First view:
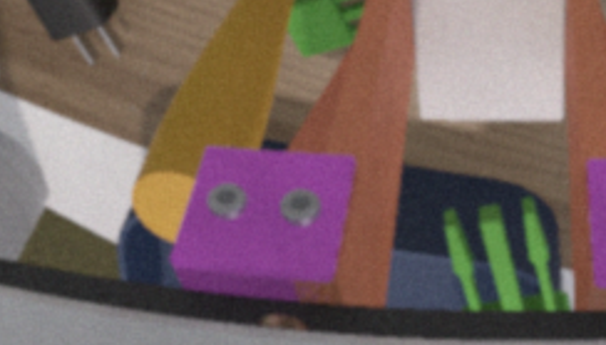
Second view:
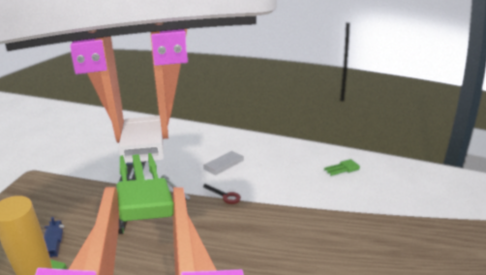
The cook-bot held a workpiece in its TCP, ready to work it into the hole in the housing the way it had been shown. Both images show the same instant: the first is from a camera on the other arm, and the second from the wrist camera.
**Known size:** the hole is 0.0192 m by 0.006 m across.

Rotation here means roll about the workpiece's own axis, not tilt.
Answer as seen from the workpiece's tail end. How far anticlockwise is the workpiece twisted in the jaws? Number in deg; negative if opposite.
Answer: 0
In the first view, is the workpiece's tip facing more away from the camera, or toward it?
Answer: Toward
